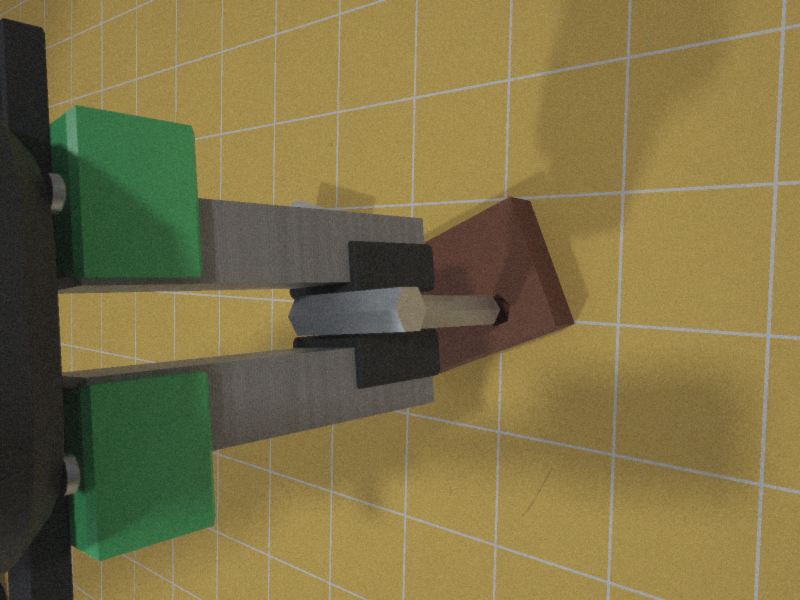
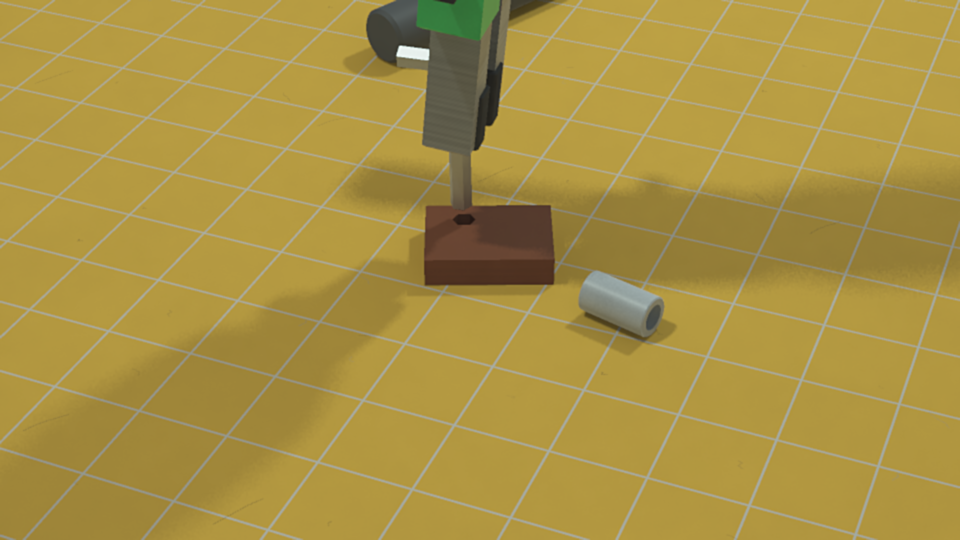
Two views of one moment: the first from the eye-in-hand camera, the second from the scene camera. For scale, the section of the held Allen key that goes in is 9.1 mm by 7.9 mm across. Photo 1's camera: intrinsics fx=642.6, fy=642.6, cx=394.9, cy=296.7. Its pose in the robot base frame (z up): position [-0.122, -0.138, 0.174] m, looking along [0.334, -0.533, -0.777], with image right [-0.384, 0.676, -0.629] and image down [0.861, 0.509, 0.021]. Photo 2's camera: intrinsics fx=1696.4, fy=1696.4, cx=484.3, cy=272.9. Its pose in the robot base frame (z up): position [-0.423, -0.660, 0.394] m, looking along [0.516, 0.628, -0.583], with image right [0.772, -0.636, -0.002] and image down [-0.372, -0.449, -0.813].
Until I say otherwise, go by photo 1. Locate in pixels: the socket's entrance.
(496, 310)

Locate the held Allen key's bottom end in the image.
(486, 310)

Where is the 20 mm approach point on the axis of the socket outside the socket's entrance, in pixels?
(457, 313)

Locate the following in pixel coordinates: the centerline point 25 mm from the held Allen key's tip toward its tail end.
(435, 311)

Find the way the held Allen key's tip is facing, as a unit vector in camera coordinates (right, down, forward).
[0.62, 0.00, 0.78]

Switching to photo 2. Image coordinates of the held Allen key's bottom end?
(461, 205)

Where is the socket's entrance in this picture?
(464, 219)

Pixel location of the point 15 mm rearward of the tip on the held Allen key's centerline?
(460, 173)

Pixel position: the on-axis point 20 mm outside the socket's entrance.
(463, 177)

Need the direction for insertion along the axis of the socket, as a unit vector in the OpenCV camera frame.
[0.00, 0.81, 0.58]

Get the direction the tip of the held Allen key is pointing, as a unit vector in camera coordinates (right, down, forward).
[0.02, 0.80, 0.60]

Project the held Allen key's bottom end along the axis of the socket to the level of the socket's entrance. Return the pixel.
(461, 219)

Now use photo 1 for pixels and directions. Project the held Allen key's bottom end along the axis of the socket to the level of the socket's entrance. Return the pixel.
(499, 309)

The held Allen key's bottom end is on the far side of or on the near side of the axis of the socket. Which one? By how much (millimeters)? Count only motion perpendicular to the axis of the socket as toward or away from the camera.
1 mm to the near side

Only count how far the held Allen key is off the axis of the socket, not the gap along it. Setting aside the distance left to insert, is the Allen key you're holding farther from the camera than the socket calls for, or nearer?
Nearer

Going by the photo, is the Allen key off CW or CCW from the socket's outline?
It's off 16.9° CW.

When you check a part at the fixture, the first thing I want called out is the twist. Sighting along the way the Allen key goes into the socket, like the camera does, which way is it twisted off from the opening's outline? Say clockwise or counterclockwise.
clockwise

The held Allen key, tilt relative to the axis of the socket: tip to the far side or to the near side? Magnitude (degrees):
0.6° to the far side

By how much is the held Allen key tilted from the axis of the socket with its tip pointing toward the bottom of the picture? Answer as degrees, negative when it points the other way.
1.3

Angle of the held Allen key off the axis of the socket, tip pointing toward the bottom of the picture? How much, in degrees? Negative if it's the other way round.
1.3

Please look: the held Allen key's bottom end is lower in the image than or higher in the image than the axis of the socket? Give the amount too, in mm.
0 mm
